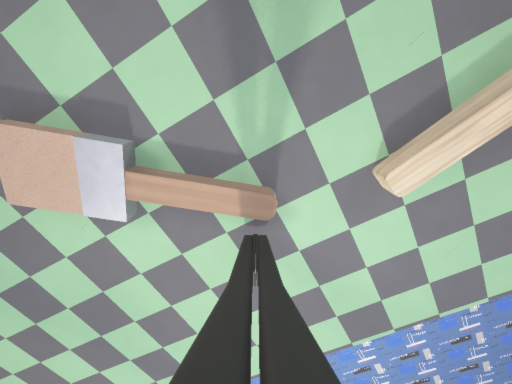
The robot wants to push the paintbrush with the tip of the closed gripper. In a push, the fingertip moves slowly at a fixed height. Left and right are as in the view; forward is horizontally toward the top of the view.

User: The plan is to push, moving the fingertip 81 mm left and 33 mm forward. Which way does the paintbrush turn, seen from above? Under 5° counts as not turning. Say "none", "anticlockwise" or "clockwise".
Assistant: none

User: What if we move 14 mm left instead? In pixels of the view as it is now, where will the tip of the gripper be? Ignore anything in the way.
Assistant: (234, 240)
